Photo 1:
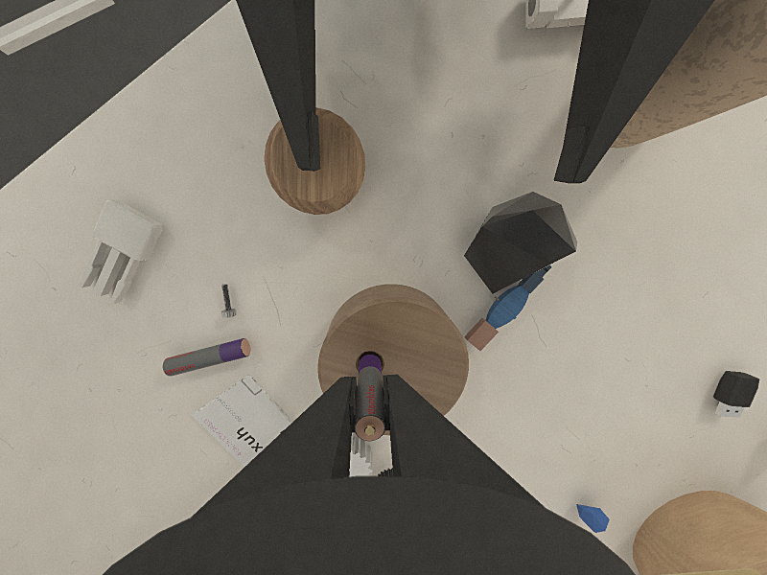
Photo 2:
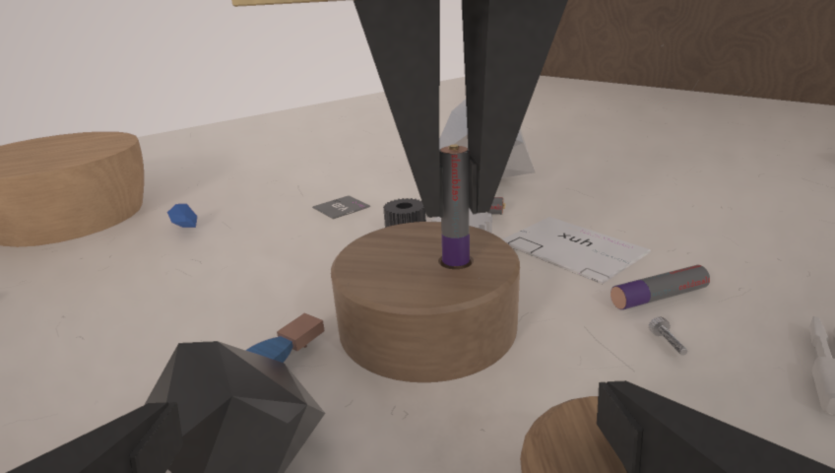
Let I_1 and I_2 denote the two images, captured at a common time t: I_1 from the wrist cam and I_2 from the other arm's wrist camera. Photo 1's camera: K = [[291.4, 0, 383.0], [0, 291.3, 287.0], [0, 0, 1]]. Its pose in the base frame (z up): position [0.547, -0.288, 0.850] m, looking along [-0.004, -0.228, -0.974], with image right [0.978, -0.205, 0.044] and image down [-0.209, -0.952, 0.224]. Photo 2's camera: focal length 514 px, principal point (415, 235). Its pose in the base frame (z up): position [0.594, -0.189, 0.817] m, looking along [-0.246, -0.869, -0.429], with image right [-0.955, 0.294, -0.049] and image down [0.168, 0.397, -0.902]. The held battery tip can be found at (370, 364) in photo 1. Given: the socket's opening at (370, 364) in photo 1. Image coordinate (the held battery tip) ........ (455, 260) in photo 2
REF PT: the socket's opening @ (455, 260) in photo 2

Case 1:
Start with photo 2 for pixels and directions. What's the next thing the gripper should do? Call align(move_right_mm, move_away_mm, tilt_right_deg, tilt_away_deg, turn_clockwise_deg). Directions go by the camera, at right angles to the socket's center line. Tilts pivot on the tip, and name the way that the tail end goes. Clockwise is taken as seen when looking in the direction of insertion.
align(0.0, 0.0, 0, 0, 0)
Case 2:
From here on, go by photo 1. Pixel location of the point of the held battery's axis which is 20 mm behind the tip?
(370, 387)
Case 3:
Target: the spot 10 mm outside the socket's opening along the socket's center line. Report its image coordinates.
(370, 374)
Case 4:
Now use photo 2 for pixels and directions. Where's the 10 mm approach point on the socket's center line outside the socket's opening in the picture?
(455, 237)
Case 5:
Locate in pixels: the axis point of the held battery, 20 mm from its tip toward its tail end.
(455, 212)
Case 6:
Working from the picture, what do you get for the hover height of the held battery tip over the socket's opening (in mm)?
0.2
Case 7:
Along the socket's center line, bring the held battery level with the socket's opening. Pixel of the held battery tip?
(455, 260)
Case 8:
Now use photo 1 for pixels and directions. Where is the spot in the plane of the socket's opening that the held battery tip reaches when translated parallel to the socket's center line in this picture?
(370, 364)
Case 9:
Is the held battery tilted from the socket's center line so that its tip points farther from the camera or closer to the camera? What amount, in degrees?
0 degrees
